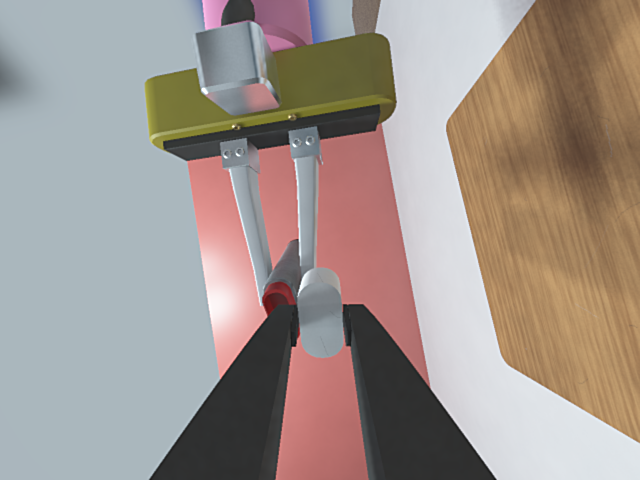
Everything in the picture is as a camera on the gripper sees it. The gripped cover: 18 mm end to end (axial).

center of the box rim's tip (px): (281, 316)
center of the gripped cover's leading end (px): (322, 301)
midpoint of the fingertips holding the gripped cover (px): (320, 311)
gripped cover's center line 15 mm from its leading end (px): (321, 318)
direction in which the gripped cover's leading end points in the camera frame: [0.04, -0.25, 0.97]

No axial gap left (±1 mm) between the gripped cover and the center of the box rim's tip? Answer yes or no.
yes
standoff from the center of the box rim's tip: 1 mm
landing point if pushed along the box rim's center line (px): (322, 300)
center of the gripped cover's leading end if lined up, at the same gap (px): (281, 317)
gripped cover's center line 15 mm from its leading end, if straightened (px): (321, 318)

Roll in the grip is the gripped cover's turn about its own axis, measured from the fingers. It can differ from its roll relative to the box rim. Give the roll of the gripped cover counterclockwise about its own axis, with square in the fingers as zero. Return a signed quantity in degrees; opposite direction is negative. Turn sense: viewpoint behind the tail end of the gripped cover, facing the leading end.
3

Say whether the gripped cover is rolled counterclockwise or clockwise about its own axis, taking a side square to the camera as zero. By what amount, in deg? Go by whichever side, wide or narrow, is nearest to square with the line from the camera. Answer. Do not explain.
counterclockwise, 7°

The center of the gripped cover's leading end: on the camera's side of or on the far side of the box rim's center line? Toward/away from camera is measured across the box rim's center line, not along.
camera's side

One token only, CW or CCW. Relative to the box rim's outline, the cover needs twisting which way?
CCW

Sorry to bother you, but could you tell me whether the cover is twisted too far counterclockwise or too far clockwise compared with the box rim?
Clockwise

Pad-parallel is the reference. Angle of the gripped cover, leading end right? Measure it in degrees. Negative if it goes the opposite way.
2
